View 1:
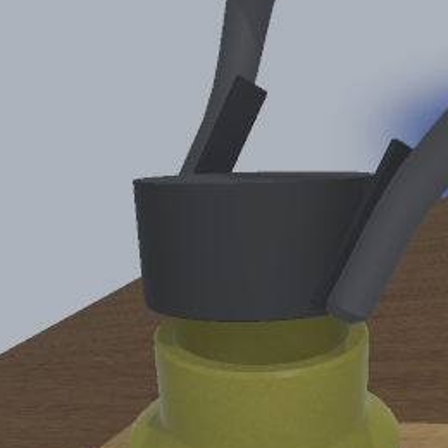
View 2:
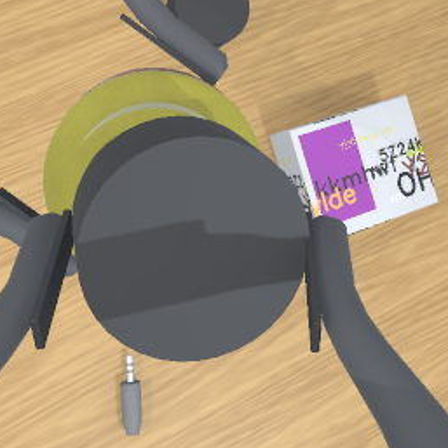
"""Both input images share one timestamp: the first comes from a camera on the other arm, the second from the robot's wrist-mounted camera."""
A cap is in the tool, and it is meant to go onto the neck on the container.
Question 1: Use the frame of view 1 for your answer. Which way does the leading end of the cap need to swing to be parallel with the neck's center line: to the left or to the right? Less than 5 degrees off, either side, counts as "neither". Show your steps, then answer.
Leading end at [261, 296]
20 mm back along its center line: [256, 186]
If it were straight, that would be at [257, 189]
The difference has a component of 1.5 px to the left
At about 5.63 px/mm, that's 1.5 / 5.63 = 0.3 mm
Its tail end leans asin(0.3 / 20) = 1° that way, so its leading end points to the right
=> neither
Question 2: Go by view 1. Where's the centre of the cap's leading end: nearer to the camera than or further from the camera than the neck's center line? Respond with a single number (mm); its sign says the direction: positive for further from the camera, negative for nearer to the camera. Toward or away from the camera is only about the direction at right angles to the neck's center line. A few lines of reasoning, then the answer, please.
View 1: leading end at [261, 296], neck at [262, 327]
View 2: leading end at [176, 216], neck at [156, 200]
Let g be the gap along the axis, d the offset away from view 1's camera, and s the offset to the right in view 1
s ≈ 0.0 mm
In view 1 it looks 5.9 mm out along the axis: 0.92 g + 0.38 d = 5.9
In view 2 it looks 4.3 mm across the axis (right is positive): 0.85 d - 0.53 s = 4.3
Solving: g = 4.3 mm, d = 5.1 mm
=> 5.1
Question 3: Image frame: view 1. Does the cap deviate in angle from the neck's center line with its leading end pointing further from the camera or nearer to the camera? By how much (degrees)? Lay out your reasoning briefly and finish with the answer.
Leading end at [261, 296]
20 mm back along its center line: [256, 186]
If it were straight, that would be at [257, 189]
The difference has a component of 3.9 px further from the camera
At about 1.23 px/mm, that's 3.9 / 1.23 = 3.2 mm
Its tail end leans asin(3.2 / 20) = 9° that way, so its leading end points nearer to the camera
=> 9 degrees nearer
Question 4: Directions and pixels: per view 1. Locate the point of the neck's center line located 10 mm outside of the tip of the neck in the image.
[260, 275]
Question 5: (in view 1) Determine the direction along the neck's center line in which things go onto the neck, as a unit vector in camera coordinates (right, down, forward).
[-0.01, 0.90, 0.44]
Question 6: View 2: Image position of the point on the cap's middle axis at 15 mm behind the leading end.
[190, 239]
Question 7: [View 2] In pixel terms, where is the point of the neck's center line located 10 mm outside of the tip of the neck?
[156, 211]
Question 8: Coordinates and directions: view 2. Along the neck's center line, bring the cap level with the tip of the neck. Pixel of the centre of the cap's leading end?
[176, 212]
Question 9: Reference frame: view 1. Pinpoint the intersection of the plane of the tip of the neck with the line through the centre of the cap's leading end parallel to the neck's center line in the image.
[261, 317]
